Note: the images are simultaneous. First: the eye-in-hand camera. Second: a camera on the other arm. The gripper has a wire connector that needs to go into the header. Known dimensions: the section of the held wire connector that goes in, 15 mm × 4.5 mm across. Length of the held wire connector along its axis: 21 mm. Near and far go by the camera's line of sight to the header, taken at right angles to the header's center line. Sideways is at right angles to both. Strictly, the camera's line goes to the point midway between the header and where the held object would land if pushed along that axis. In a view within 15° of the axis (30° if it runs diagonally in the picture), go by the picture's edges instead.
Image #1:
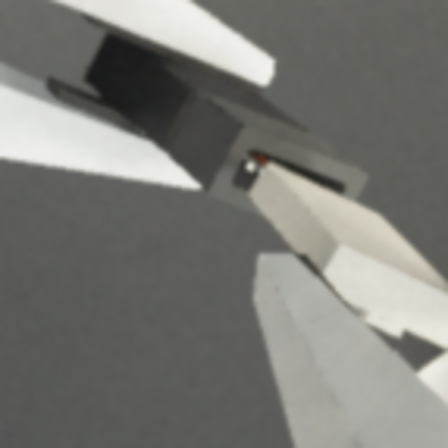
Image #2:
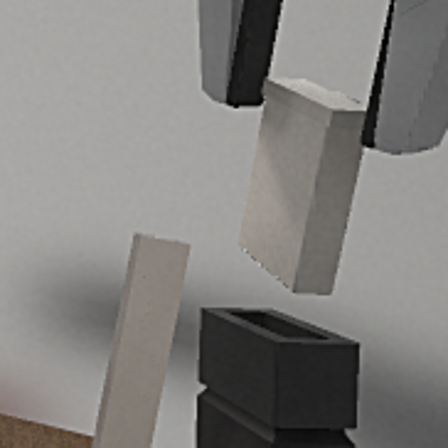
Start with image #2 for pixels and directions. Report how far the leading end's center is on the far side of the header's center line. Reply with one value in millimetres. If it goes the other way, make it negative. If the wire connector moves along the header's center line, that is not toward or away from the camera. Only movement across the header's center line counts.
-2.1

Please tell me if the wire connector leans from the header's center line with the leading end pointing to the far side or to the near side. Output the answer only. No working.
far side

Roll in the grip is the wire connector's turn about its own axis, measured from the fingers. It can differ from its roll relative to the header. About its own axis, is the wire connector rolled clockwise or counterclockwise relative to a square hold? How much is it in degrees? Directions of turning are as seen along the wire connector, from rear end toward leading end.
clockwise, 24°

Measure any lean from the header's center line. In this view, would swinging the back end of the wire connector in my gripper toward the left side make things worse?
No

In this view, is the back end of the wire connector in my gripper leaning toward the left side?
No

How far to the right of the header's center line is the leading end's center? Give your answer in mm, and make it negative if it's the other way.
+0.5
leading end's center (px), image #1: (313, 204)
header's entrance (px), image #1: (289, 184)
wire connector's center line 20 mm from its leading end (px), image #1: (392, 291)
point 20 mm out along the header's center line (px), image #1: (400, 274)
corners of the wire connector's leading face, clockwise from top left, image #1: (266, 161), (379, 214), (359, 247), (247, 194)
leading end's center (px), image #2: (281, 269)
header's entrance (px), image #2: (274, 324)
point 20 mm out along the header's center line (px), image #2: (281, 158)
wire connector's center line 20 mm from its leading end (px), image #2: (315, 105)
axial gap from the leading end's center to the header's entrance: 6.9 mm
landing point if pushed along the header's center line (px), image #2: (279, 327)
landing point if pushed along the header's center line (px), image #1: (278, 176)
